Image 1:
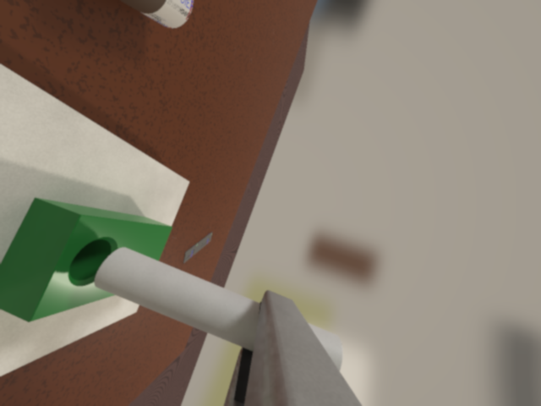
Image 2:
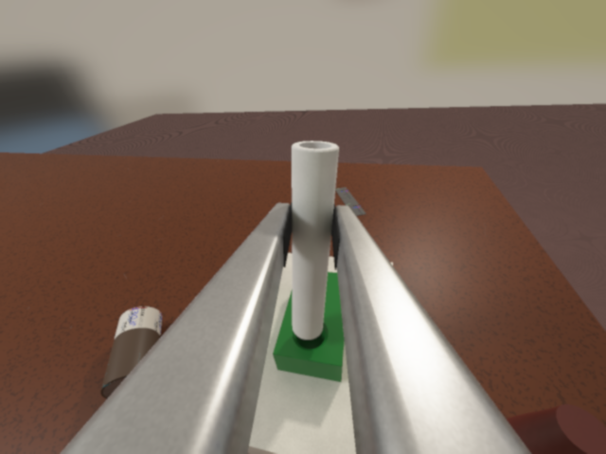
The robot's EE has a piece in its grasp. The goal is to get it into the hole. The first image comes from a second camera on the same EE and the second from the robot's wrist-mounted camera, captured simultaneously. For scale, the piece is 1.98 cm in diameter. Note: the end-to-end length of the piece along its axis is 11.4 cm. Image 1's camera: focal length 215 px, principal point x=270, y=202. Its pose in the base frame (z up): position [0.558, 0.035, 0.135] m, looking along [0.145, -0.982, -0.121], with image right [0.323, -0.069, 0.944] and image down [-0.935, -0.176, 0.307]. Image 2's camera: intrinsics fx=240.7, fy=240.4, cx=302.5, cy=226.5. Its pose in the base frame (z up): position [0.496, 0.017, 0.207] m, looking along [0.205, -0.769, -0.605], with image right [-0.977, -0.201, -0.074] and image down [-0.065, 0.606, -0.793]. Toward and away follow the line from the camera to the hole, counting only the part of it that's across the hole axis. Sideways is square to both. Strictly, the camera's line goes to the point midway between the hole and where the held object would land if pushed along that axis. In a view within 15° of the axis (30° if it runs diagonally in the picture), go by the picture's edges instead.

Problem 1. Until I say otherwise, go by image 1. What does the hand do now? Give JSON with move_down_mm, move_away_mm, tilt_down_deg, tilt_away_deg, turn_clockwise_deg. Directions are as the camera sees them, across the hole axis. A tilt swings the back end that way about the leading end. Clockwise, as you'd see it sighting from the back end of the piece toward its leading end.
{"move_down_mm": 0.3, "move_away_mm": 1.8, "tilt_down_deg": 0, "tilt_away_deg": -9, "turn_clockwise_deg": 0}
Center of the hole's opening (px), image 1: x=95, y=260
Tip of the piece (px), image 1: x=112, y=266
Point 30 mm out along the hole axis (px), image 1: x=149, y=282
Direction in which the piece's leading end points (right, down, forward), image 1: [-0.92, -0.39, -0.02]
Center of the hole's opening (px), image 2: x=310, y=332
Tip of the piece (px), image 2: x=307, y=326
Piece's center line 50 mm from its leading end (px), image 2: x=310, y=265
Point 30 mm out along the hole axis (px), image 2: x=307, y=306
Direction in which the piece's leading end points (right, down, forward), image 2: [-0.02, 0.87, 0.50]
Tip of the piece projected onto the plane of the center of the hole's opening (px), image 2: x=308, y=334
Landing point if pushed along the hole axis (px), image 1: x=93, y=259
